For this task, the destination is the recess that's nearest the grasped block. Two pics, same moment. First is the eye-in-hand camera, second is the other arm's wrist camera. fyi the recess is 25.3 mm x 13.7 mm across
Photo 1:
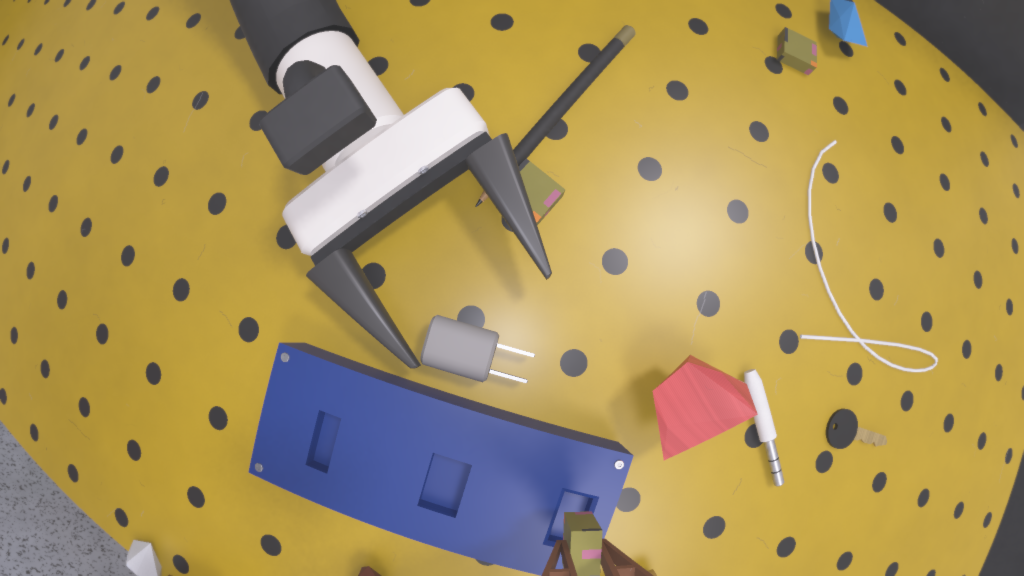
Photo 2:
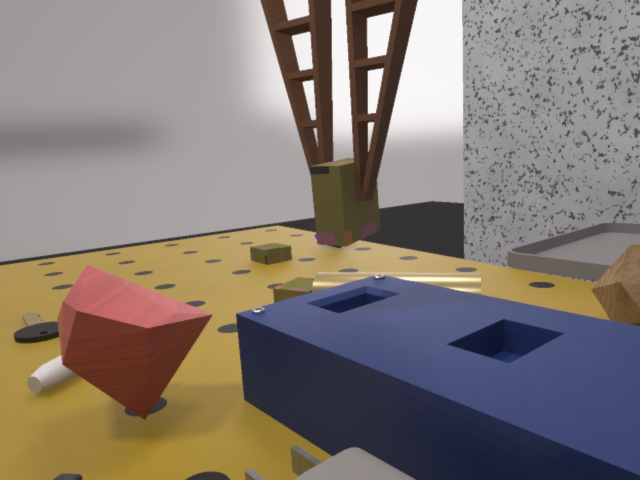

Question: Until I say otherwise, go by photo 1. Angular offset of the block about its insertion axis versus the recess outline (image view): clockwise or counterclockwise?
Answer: counterclockwise
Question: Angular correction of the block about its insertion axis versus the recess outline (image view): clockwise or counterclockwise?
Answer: clockwise
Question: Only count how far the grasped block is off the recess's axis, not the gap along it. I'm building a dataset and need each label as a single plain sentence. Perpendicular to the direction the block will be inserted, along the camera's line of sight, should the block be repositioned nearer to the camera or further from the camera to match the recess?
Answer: It should be repositioned further from the camera.
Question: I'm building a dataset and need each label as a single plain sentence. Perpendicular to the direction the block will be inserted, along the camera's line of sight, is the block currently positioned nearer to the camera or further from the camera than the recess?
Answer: It is positioned nearer to the camera.
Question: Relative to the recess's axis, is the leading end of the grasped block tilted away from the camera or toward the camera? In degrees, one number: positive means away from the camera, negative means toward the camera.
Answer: 4.1
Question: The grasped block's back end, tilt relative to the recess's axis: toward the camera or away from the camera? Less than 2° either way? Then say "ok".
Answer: Toward
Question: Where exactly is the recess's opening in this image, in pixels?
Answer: [570, 521]
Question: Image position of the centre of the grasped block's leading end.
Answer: [576, 537]
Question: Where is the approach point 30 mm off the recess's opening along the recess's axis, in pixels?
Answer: [580, 547]
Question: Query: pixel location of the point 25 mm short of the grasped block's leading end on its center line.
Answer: [585, 559]
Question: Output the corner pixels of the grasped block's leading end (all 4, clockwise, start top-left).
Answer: [563, 511], [591, 511], [589, 561], [562, 562]
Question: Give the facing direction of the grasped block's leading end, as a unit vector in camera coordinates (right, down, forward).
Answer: [0.00, 0.18, 0.98]
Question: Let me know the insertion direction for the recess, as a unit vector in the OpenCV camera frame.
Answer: [-0.01, 0.11, 0.99]
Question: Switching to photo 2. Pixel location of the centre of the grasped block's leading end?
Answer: [349, 237]
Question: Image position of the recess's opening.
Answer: [353, 298]
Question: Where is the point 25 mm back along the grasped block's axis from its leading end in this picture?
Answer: [344, 163]
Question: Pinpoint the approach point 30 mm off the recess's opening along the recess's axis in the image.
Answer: [349, 213]
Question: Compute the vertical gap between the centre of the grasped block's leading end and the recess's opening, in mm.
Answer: 22.1 mm
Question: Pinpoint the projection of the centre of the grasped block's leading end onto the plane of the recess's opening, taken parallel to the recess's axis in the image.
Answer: [353, 299]
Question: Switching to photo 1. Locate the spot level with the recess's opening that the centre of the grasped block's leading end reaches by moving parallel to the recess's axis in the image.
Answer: [570, 519]
